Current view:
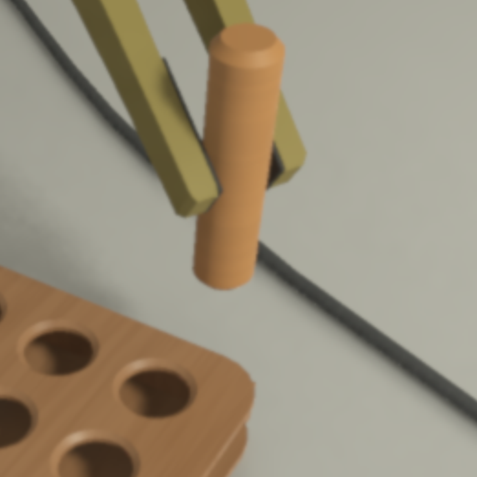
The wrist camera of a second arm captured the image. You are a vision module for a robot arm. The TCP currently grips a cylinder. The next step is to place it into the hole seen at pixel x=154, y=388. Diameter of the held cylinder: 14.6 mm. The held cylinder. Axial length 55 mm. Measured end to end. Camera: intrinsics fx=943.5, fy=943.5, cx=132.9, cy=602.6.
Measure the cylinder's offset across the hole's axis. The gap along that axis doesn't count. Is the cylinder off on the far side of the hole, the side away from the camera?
Yes

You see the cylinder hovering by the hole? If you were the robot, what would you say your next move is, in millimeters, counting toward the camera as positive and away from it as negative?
+24.0 mm

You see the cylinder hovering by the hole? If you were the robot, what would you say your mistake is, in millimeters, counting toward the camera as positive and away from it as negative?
-24.0 mm

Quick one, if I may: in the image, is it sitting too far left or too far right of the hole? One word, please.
right
